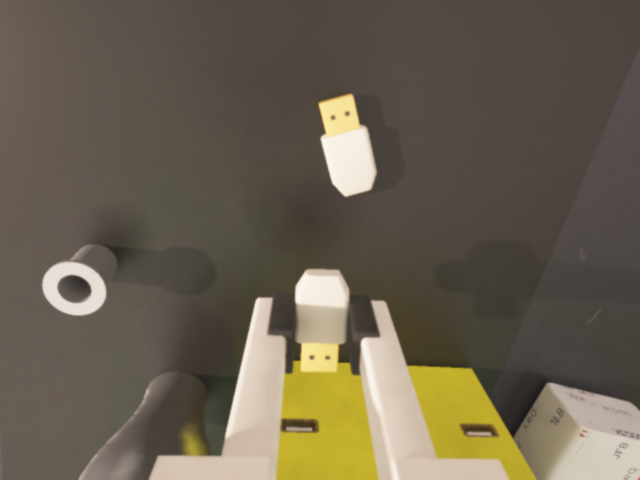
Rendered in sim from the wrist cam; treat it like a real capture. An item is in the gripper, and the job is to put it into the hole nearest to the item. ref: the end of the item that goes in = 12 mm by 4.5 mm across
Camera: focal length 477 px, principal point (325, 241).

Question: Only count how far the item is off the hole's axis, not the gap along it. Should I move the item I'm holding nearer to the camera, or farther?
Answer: I should move it farther.

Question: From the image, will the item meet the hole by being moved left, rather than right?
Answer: Yes

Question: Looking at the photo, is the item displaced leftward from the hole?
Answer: No

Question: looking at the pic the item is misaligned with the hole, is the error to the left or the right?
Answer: to the right

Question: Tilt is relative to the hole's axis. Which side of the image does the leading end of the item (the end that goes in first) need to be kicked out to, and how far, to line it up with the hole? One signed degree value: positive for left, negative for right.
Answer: 4°

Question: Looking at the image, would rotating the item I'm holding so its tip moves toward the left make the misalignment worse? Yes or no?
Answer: No

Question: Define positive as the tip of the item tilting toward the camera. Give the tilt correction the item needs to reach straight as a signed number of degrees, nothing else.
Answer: -2

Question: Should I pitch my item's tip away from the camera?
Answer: Yes.

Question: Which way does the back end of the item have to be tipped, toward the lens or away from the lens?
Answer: Toward the lens
